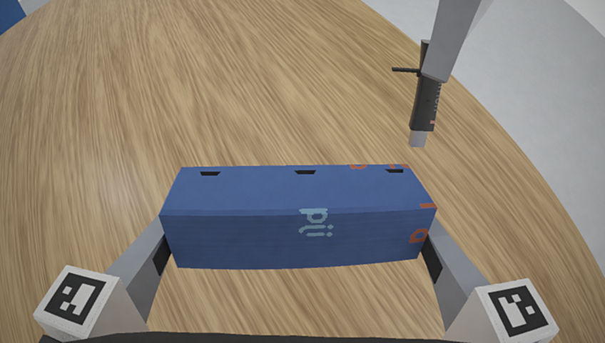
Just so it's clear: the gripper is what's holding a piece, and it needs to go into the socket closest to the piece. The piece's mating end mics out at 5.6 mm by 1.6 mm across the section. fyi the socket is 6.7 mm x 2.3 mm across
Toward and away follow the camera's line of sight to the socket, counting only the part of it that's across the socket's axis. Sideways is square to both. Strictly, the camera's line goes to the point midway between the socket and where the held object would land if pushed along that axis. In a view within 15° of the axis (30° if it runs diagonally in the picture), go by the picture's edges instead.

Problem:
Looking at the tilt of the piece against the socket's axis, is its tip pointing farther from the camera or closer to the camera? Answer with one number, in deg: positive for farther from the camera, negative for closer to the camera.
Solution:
9
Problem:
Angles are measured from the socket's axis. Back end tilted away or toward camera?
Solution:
toward
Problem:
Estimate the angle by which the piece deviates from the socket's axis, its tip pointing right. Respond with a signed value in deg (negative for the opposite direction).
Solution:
1
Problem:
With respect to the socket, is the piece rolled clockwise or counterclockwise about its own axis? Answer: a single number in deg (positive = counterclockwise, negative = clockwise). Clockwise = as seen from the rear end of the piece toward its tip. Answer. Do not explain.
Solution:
-9
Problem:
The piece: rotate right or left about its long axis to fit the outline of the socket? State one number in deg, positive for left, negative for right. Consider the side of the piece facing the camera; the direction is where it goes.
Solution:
-9
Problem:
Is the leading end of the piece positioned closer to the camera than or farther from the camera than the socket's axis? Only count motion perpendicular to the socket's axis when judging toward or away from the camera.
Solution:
Farther
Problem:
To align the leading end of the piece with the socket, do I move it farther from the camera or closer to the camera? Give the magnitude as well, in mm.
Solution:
Closer, 2 mm
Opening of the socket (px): [395, 170]
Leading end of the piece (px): [417, 145]
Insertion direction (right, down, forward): [-0.04, 0.84, 0.53]
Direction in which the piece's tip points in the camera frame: [0.05, 0.76, 0.65]
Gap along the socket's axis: 9 mm
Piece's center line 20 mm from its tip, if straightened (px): [430, 81]
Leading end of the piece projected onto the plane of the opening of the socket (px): [410, 171]
